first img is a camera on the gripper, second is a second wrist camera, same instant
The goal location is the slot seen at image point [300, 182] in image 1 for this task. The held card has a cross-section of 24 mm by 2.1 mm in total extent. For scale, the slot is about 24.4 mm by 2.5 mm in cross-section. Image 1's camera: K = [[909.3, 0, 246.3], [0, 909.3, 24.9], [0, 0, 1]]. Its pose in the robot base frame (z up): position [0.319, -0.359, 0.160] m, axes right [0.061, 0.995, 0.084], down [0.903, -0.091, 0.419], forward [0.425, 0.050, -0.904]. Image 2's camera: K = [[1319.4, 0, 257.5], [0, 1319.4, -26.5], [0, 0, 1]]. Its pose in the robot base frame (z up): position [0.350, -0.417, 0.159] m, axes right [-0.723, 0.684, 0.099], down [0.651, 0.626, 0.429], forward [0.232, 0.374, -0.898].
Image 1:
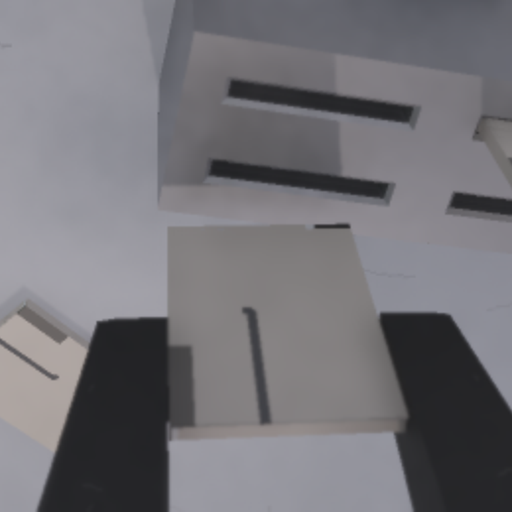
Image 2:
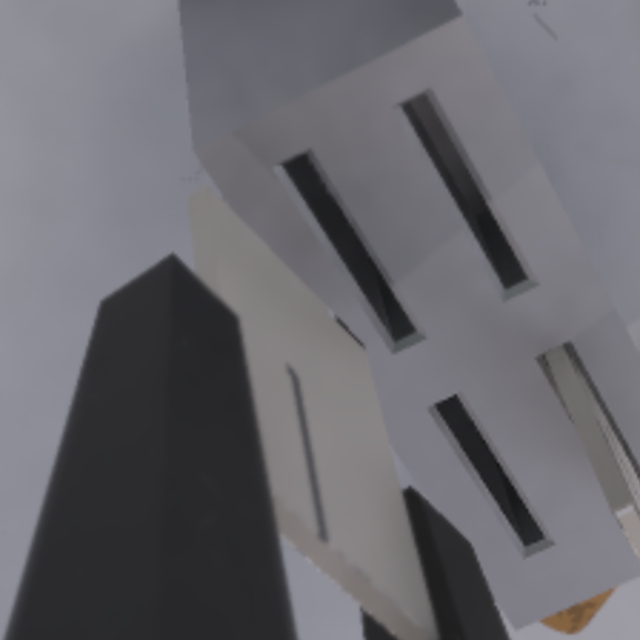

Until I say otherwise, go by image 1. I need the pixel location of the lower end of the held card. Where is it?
(258, 230)
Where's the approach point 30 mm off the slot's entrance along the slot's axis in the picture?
(340, 349)
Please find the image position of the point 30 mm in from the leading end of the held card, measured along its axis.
(287, 413)
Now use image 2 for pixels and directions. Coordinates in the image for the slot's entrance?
(353, 256)
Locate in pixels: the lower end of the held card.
(278, 272)
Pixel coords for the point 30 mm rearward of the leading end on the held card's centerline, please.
(328, 541)
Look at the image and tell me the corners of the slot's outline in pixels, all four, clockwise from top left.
(282, 169), (306, 156), (418, 336), (395, 347)
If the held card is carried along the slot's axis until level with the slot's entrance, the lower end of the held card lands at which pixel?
(274, 247)
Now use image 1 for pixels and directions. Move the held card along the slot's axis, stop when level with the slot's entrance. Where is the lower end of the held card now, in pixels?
(256, 214)
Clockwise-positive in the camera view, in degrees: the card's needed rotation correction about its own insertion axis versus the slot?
9.4°
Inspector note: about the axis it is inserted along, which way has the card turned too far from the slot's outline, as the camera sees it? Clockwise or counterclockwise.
counterclockwise
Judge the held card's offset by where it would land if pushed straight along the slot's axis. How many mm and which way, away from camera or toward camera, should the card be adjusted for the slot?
3.7 mm toward the camera.
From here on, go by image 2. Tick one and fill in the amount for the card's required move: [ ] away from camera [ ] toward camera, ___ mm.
Away from camera, 2.9 mm
